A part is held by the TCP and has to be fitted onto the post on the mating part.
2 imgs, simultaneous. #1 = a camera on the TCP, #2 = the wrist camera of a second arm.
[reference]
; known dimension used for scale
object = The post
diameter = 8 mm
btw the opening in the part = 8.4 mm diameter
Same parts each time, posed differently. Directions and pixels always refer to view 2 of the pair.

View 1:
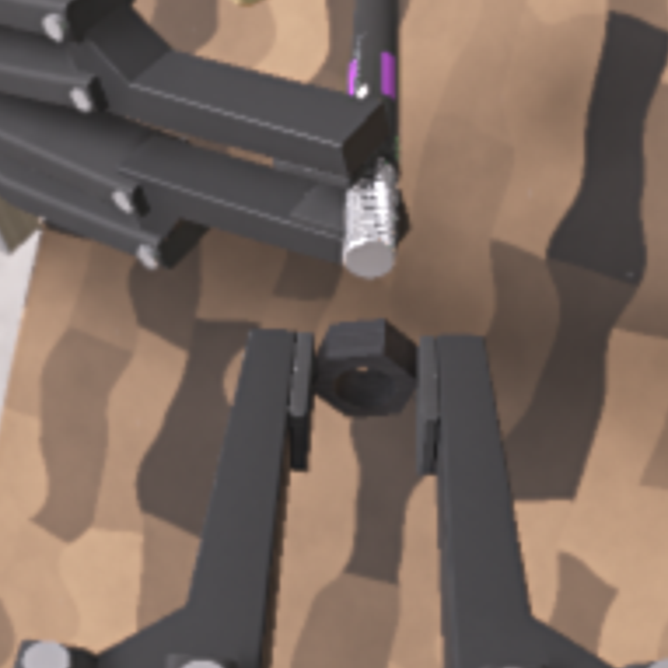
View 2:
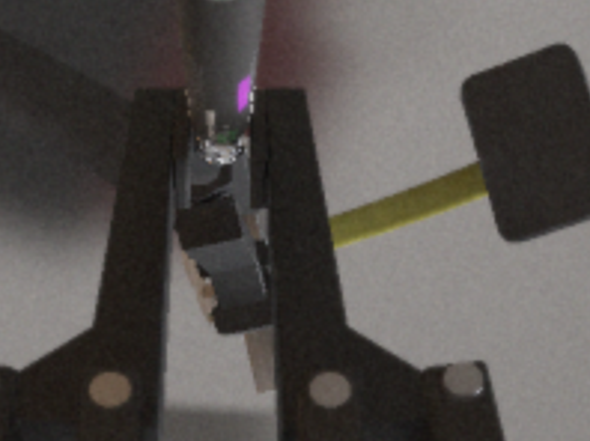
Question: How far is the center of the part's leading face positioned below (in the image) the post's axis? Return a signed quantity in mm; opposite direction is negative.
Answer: 1

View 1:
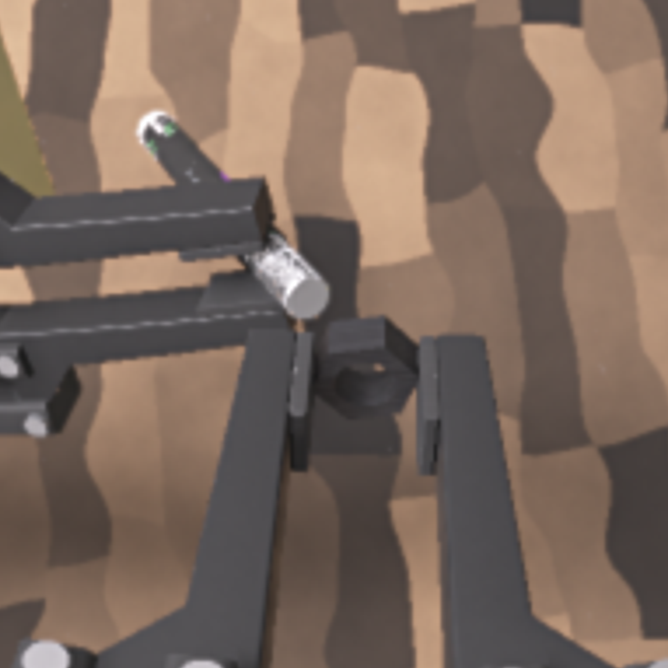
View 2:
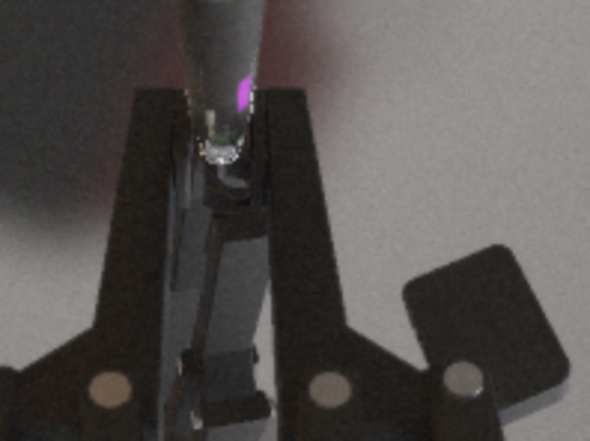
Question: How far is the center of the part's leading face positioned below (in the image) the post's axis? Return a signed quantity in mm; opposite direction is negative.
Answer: 0

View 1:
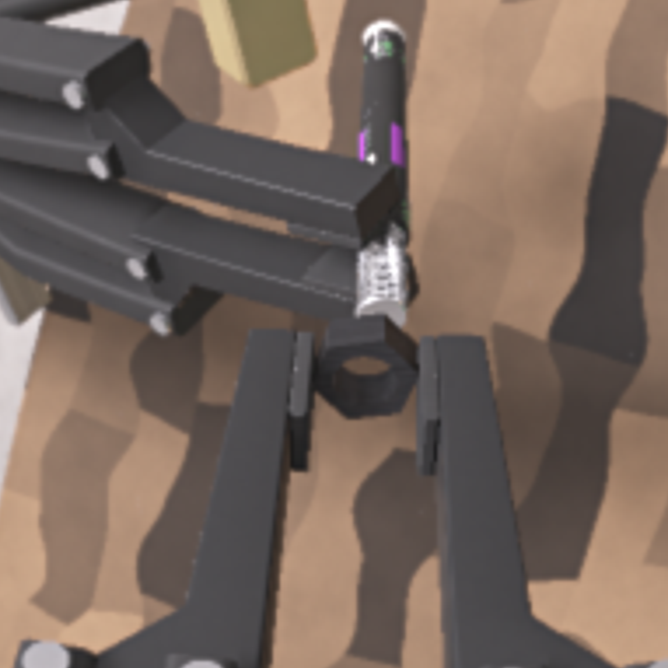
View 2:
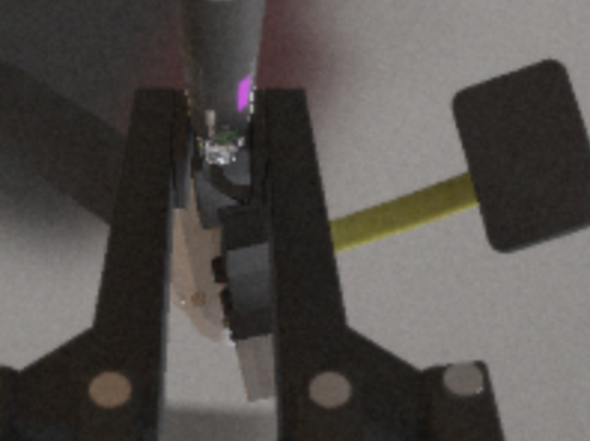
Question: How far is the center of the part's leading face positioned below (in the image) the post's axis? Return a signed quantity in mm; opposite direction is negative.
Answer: 1

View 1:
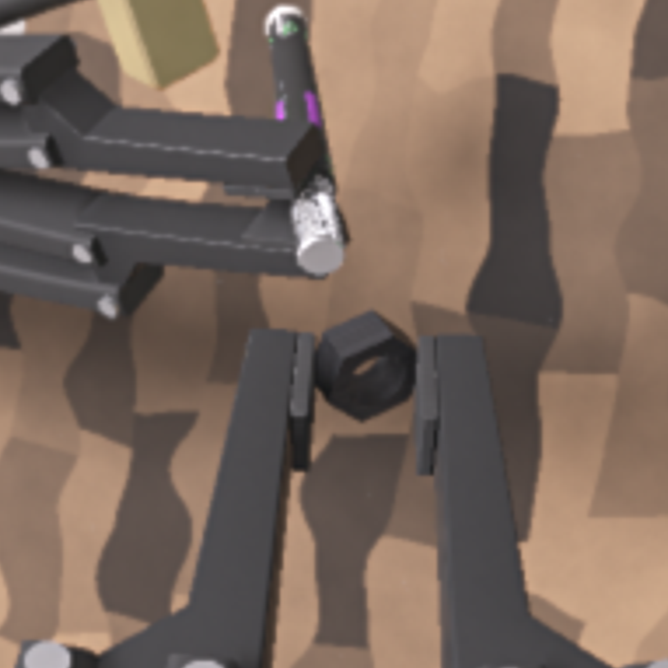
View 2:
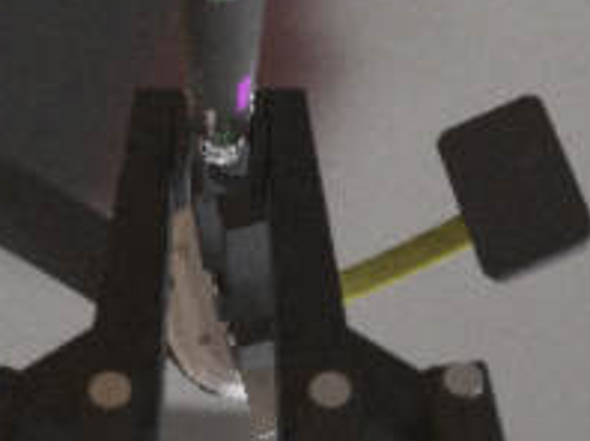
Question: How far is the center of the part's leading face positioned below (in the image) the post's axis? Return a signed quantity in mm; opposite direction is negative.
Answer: -3
